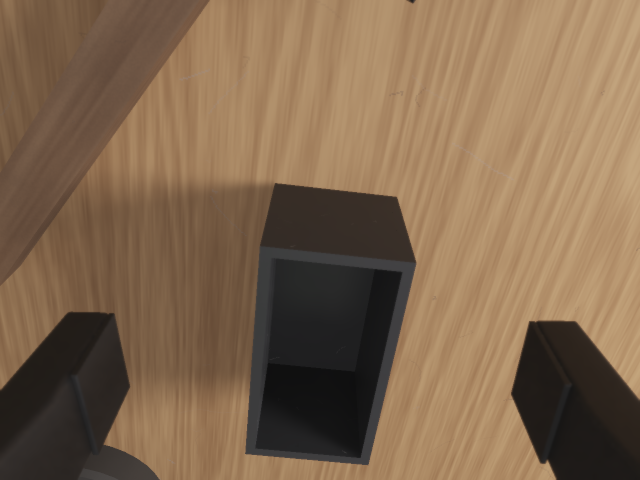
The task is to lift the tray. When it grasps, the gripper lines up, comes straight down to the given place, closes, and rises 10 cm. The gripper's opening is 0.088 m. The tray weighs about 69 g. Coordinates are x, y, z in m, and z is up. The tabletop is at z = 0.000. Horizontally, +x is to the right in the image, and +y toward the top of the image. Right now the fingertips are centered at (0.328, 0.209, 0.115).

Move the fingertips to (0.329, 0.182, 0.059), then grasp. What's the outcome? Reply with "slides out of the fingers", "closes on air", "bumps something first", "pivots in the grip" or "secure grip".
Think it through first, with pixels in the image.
Open fingertips: (196, 302) and (453, 307)
Their height above the table: 0.059 m
Way in: clear.
Between the pads: nothing. They close 0.004 m short of it.
Answer: closes on air

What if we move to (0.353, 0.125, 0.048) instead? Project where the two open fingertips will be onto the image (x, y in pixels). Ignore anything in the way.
(277, 402) and (490, 406)

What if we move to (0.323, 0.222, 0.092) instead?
(125, 249) and (477, 255)

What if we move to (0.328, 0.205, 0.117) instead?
(124, 366) and (518, 374)

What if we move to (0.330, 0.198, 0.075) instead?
(182, 289) and (474, 294)
